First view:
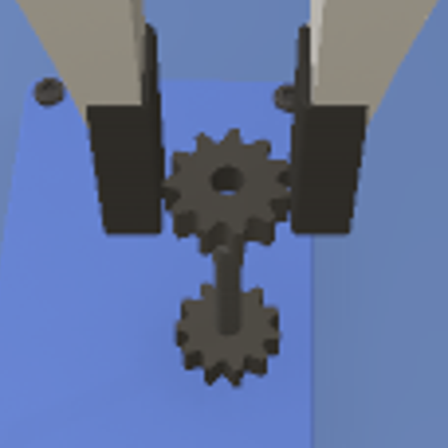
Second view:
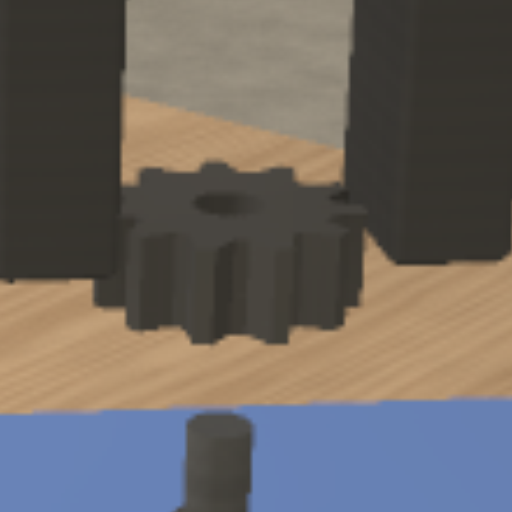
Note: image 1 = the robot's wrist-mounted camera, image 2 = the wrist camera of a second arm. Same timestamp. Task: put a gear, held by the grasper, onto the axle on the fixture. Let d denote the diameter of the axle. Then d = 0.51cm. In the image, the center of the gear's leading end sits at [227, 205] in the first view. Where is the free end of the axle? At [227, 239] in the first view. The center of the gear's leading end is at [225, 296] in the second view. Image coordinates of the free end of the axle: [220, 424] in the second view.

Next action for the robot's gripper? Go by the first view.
It's lined up and straight, so guide it straight on.
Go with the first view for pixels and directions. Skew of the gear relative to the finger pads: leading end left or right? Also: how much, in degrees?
0°
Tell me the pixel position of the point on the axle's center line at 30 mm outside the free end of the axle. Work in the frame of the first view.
[228, 133]
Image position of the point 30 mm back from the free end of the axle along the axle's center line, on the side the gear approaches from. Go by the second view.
[237, 44]
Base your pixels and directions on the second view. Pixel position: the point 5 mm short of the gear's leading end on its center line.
[228, 233]
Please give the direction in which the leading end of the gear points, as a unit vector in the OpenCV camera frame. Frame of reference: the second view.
[0.00, 0.92, 0.39]
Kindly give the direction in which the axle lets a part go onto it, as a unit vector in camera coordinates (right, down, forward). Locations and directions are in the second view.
[0.00, 0.92, 0.39]
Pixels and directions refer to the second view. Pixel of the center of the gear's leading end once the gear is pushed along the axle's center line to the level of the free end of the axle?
[219, 424]
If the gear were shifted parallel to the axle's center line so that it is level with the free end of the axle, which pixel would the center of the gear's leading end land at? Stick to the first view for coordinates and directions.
[227, 239]
